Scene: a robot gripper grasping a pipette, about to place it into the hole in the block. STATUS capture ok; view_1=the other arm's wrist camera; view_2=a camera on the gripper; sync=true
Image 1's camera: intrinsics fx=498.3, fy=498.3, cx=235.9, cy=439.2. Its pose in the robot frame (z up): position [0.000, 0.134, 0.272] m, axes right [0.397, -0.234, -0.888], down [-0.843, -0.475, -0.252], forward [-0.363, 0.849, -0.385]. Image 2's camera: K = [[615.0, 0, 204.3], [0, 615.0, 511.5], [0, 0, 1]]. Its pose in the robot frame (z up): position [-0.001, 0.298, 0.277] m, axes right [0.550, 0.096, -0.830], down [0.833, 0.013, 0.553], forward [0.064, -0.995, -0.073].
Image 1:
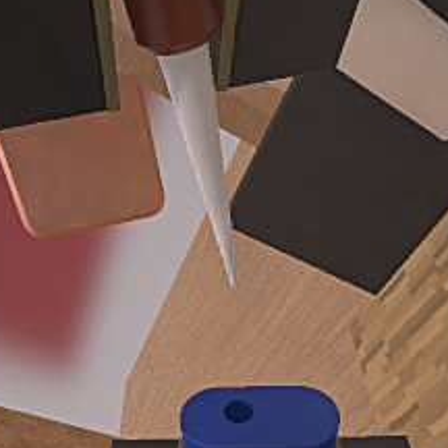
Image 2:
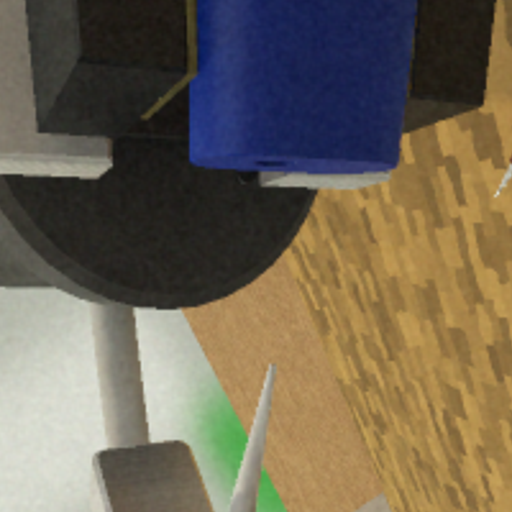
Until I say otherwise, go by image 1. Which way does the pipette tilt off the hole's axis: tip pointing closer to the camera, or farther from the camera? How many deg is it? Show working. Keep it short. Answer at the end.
If it were straight, the pipette would be seen about 55° from end-on
It's seen about 51° from end-on
Its tail end leans 55 - 51 = 4° closer to the camera, so its tip points farther from the camera
Answer: 4° farther
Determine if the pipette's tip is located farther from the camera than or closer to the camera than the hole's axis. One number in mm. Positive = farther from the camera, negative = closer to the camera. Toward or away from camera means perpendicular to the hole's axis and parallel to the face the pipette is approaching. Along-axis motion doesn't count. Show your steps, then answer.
Image 1: tip at (235, 285), hole at (239, 411)
Image 2: tip at (273, 364), hole at (274, 163)
Let g be the gap along the axis, d the offset away from image 1's camera, and s the offset to the right in image 1
s ≈ 0.1 mm
In image 1 it looks 18.8 mm out along the axis: 0.65 g + 0.76 d = 18.8
In image 2 it looks 25.8 mm out along the axis: 0.99 g - 0.1 d + 0.05 s = 25.8
Solving: g = 26.3 mm, d = 2.3 mm
Answer: 2.3
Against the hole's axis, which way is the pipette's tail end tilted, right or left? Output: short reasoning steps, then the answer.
Tip at (235, 285)
30 mm back along its center line: (182, 45)
If it were straight, that would be at (226, 32)
The difference has a component of 44.2 px left
At about 9.97 px/mm, that's 44.2 / 9.97 = 4.4 mm
Its tail end leans asin(4.4 / 30) = 8° that way, so its tip points right
Answer: left
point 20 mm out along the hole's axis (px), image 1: (236, 327)
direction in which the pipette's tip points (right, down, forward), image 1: [0.17, 0.54, 0.83]
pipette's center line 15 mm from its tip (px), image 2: (253, 458)
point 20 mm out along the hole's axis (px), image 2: (268, 318)
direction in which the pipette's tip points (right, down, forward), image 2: [0.17, -0.90, -0.40]
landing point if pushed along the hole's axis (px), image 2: (283, 161)
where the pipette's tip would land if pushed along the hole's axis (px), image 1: (239, 402)
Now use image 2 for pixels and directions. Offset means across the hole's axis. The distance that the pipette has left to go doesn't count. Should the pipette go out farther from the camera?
Yes
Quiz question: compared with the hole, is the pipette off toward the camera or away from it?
Toward it
